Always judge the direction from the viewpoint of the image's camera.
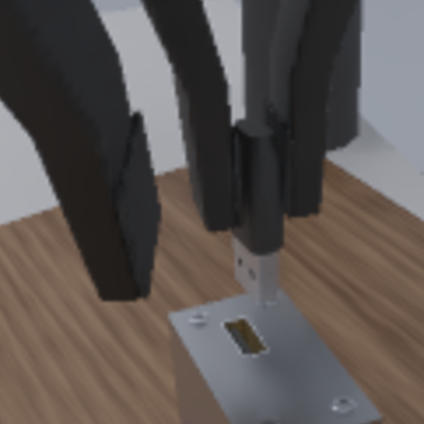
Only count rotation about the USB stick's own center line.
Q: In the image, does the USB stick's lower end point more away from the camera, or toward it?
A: away
